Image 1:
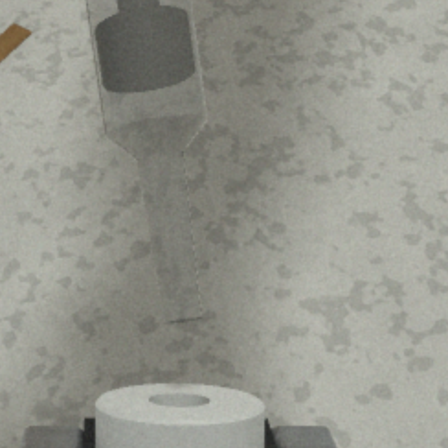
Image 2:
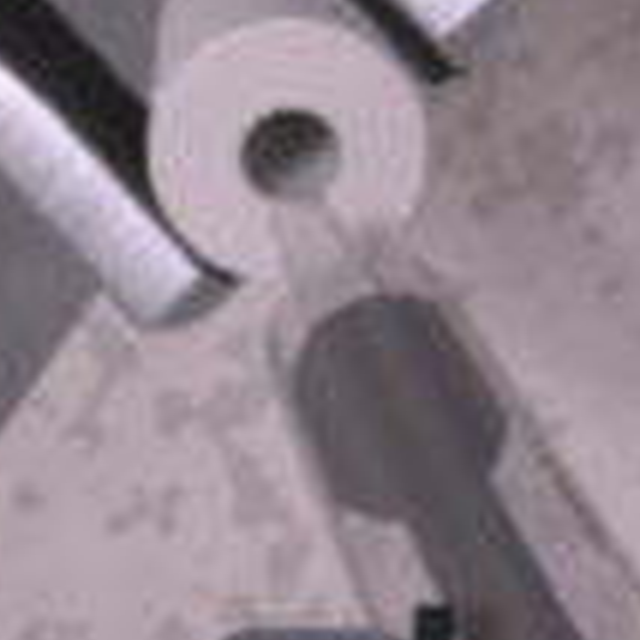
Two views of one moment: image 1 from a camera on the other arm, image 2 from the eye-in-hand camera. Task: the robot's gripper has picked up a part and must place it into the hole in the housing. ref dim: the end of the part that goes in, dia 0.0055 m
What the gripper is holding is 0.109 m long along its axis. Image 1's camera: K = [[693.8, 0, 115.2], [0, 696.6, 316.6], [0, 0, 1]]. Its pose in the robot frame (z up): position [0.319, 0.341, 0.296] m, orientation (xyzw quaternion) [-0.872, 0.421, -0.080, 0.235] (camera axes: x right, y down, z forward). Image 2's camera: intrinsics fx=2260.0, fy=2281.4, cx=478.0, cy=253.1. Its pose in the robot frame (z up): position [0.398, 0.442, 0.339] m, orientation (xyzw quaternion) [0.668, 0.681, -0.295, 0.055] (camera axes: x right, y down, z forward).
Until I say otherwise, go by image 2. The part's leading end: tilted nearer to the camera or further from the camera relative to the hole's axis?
Further
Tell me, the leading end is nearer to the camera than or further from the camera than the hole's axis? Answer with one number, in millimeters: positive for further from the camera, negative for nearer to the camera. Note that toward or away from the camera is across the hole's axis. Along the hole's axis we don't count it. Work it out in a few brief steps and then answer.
Image 2: leading end at (302, 223), hole at (291, 156)
Image 1: leading end at (183, 320), hole at (179, 399)
Let g be the gap along the axis, d the offset away from image 2's camera, and s the offset to the right in image 2
s ≈ 0.4 mm
In image 2 it looks 4.3 mm out along the axis: 0.36 g + 0.93 d = 4.3
In image 1 it looks 9.0 mm out along the axis: 0.97 g + 0.18 d + 0.13 s = 9.0
Solving: g = 9.0 mm, d = 1.1 mm
=> 1.1
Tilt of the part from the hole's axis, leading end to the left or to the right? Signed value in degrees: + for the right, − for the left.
-8
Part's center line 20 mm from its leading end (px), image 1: (158, 145)
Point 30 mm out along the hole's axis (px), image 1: (181, 131)
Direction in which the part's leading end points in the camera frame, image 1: [0.15, 0.99, 0.06]
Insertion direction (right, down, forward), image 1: [0.00, 0.99, 0.11]
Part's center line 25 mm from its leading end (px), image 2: (377, 367)
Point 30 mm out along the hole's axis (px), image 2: (305, 351)
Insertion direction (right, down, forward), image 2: [-0.10, -0.40, 0.91]
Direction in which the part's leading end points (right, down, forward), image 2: [-0.24, -0.33, 0.92]
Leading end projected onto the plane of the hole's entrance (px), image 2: (298, 171)
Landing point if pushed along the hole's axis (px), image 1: (182, 397)
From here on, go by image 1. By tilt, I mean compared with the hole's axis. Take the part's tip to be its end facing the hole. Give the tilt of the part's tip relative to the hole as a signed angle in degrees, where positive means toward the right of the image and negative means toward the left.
+9°
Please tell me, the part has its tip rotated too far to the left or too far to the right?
Too far to the right.
